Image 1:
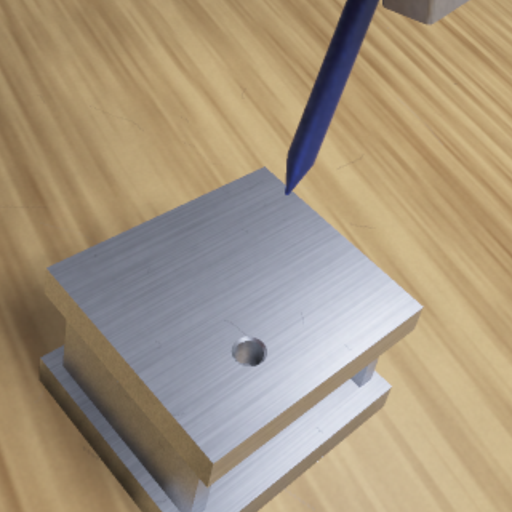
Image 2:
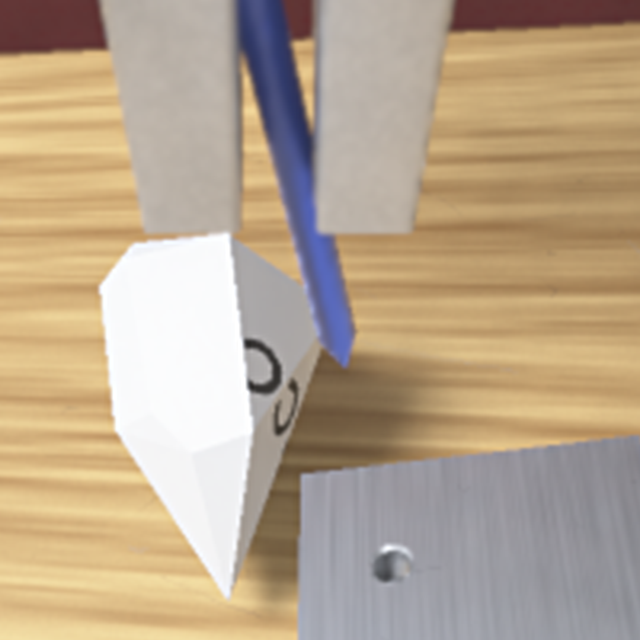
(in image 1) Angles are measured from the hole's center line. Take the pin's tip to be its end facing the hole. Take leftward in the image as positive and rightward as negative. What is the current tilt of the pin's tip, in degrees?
6°

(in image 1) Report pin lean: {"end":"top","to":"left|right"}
{"end":"top","to":"right"}

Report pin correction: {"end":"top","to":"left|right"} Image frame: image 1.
{"end":"top","to":"left"}

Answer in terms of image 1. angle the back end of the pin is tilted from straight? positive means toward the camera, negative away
-12°
